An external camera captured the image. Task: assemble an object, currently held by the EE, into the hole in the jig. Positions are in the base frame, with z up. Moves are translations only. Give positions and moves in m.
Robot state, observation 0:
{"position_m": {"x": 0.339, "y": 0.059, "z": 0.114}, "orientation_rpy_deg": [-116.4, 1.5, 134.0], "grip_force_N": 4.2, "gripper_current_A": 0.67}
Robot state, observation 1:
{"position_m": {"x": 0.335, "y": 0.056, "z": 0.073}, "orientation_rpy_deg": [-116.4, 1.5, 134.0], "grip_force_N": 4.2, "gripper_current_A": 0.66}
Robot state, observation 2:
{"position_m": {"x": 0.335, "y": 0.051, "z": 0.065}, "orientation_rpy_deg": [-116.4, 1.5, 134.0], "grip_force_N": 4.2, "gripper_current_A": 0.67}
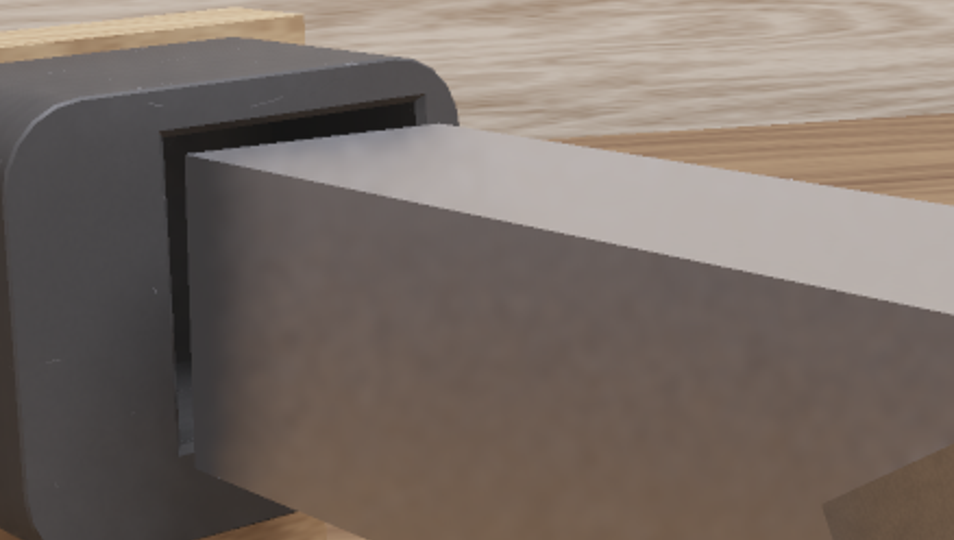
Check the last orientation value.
[-116.4, 1.5, 134.0]
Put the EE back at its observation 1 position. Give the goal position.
{"x": 0.335, "y": 0.056, "z": 0.073}
